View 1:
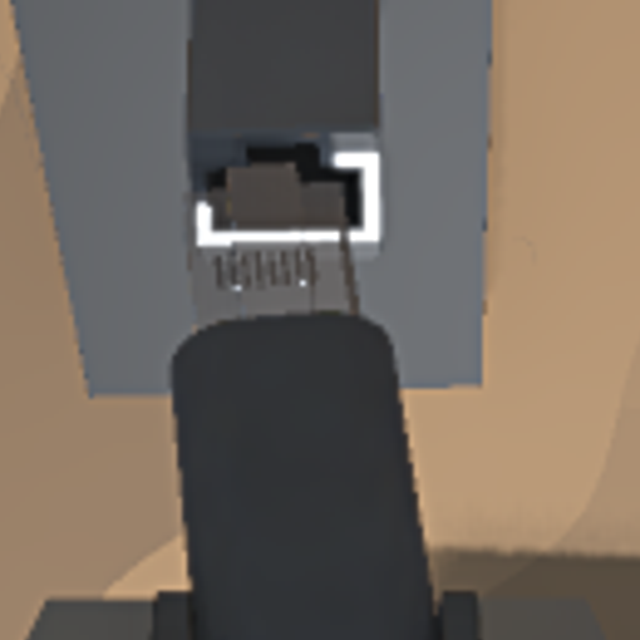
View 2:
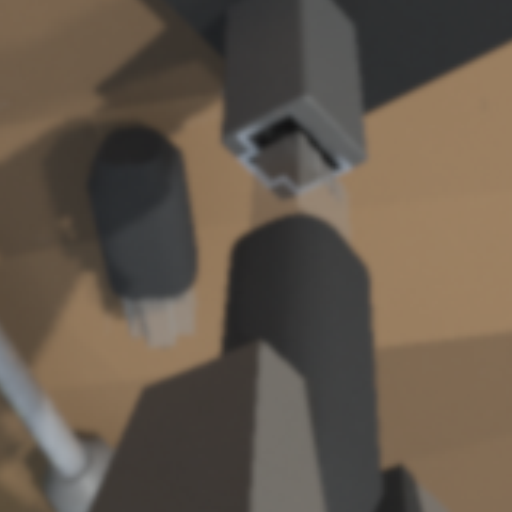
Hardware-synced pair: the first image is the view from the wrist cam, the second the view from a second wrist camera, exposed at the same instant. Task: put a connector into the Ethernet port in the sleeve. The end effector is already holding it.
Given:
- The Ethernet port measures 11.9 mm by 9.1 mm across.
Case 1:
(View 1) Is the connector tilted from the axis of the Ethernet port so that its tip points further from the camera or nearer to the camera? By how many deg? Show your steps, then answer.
If it were straight, the connector would be seen about 46° from end-on
It's seen about 47° from end-on
Its tail end leans 47 - 46 = 1° further from the camera, so its tip points nearer to the camera
Final answer: Nearer, 1 degree
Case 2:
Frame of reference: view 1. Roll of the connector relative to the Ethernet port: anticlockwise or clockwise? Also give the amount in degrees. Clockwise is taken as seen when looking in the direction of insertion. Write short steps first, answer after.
Across its tip, its midline runs from (184, 222) to (339, 210)
Matched to the Ethernet port, that would run from (184, 224) to (339, 207)
So it's rolled about 2° clockwise
Final answer: Clockwise, 2 degrees
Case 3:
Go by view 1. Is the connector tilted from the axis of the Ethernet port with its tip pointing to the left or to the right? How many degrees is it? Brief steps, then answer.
Tip at (262, 216)
30 mm back along its center line: (303, 545)
If it were straight, that would be at (256, 542)
The difference has a component of 47.6 px to the right
At about 14.94 px/mm, that's 47.6 / 14.94 = 3.2 mm
Its tail end leans asin(3.2 / 30) = 6° that way, so its tip points to the left
Final answer: Left, 6 degrees
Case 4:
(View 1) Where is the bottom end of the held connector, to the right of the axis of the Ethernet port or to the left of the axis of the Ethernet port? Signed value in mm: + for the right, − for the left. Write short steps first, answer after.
Tip at (262, 216), Ethernet port at (286, 199)
Gap along the axis ≈ 1.8 mm
Pushed straight in, it lands at (262, 198)
Its miss has a component of 24.0 px to the left
Scale that way ≈ 13.38 px/mm
Offset = 24.0 / 13.38 = 1.8 mm
Final answer: -1.8
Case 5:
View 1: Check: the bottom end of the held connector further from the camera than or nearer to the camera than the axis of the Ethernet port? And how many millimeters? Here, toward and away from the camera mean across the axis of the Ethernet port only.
0.0 mm
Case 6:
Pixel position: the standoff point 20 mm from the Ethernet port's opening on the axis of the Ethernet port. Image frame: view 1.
(284, 406)
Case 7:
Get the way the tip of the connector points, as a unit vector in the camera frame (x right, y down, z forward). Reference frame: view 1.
[-0.11, -0.84, 0.54]
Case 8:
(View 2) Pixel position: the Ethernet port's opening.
(294, 152)
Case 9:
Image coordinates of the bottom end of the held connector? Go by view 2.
(302, 171)
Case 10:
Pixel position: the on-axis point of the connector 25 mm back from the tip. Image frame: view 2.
(299, 338)
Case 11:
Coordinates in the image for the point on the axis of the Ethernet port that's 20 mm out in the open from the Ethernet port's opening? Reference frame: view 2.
(298, 289)
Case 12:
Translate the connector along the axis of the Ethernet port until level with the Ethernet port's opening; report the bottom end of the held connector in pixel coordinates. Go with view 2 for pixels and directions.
(301, 160)
